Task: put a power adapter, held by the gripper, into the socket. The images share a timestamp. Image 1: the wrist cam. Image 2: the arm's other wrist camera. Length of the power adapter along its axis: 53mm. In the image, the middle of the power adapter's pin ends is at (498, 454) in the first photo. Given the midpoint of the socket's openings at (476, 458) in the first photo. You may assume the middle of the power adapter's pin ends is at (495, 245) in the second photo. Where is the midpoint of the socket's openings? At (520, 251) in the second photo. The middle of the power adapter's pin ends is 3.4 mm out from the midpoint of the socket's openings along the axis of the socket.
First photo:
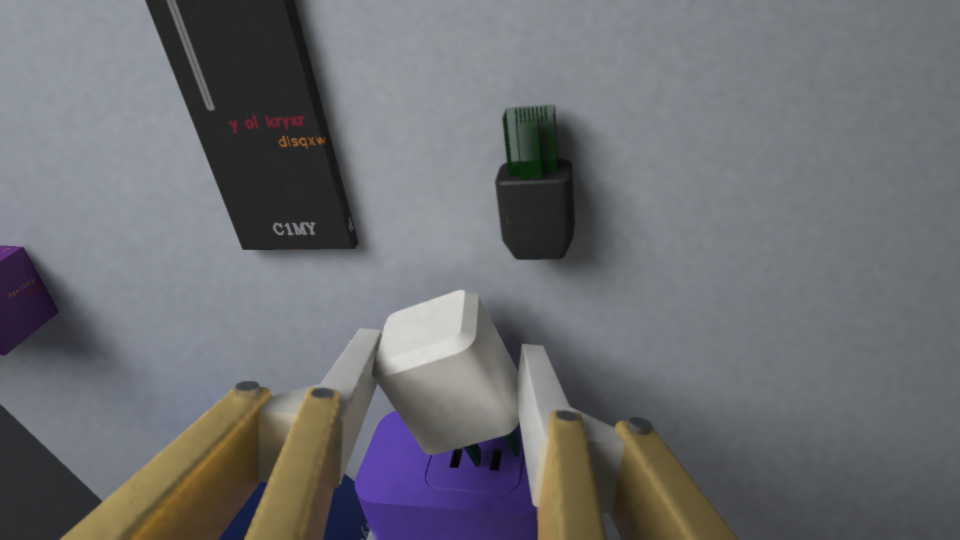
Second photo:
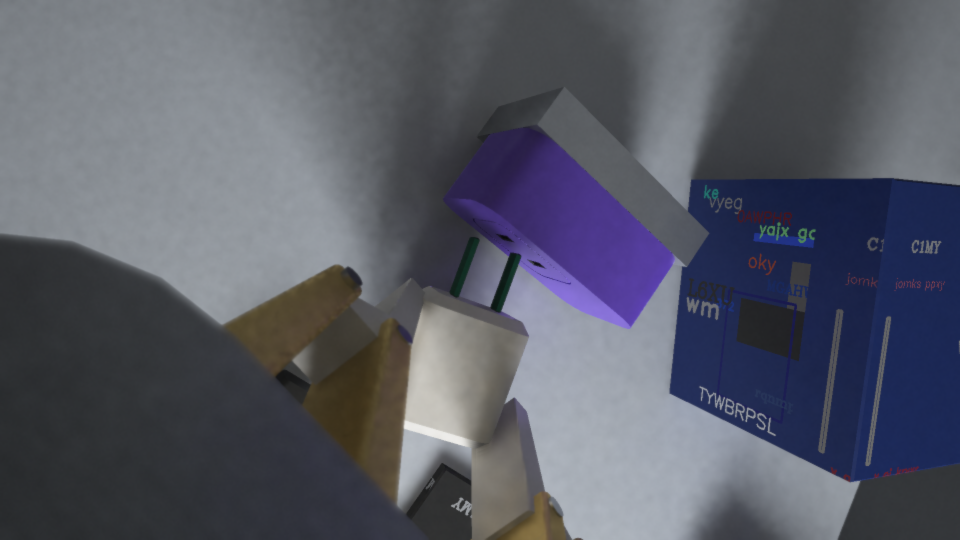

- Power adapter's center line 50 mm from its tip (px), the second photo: (433, 414)

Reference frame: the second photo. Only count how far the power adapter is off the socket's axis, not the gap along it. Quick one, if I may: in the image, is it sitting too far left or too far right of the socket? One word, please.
left

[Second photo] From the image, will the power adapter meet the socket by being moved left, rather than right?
No

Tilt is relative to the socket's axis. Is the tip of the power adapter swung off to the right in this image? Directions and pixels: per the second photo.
No.

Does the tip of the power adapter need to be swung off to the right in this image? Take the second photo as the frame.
Yes.

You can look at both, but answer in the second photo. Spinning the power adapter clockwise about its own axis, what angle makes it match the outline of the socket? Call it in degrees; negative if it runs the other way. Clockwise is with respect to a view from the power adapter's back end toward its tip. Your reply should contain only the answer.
+9

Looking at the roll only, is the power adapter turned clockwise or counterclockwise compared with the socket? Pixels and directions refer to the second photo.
Counterclockwise

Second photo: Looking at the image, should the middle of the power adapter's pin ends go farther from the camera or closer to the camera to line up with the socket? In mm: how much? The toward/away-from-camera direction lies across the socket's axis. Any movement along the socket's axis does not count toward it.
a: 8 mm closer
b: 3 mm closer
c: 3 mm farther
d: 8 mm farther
c

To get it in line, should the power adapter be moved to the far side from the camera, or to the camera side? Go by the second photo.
To the far side from the camera, 3 mm.
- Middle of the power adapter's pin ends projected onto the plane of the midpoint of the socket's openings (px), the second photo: (502, 235)

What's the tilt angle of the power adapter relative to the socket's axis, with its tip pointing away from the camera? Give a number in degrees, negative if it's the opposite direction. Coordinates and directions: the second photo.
-6
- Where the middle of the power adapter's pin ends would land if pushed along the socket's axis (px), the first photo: (499, 461)
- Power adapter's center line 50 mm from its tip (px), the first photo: (426, 331)
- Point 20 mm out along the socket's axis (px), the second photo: (480, 308)
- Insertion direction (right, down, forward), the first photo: [0.14, 0.84, 0.53]
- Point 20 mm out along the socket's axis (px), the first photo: (466, 413)

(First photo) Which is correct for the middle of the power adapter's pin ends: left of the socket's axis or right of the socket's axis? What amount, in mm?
Right, 7 mm

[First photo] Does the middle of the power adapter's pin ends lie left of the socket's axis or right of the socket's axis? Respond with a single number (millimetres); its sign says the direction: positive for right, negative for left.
+7
